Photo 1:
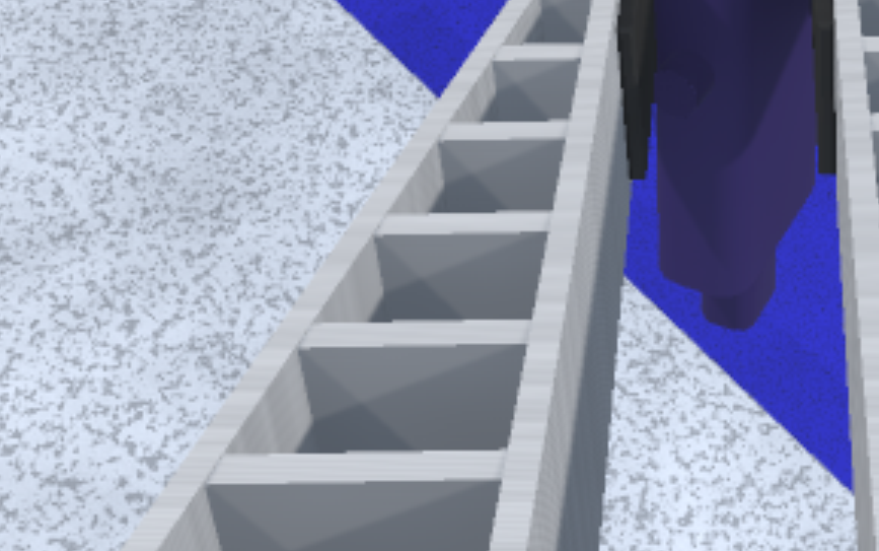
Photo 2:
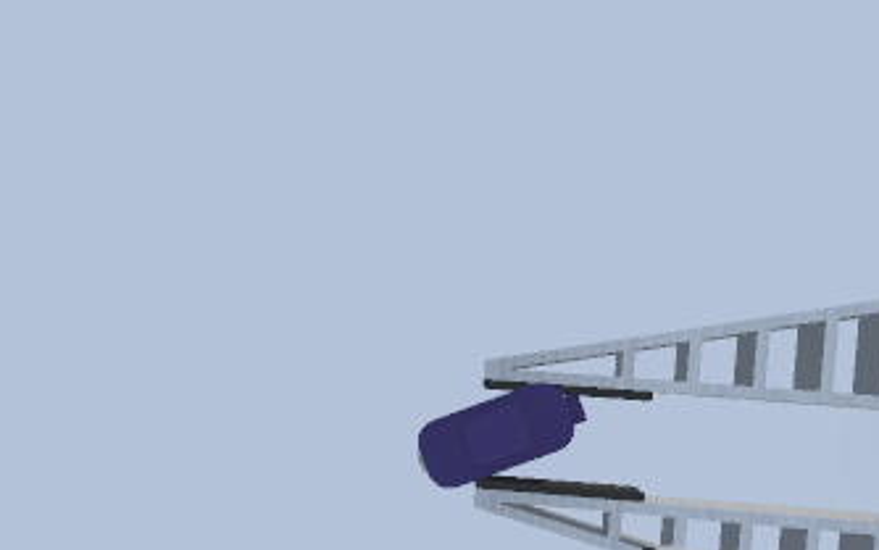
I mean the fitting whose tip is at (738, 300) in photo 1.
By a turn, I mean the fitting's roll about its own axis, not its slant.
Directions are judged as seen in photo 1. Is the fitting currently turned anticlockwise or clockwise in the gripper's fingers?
Clockwise
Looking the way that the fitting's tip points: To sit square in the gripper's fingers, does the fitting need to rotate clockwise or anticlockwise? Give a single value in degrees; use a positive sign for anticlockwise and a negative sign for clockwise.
24
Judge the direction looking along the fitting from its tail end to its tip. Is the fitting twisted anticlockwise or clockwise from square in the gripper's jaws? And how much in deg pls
Clockwise, 24 degrees
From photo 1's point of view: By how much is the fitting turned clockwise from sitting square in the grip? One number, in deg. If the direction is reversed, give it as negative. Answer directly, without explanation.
24
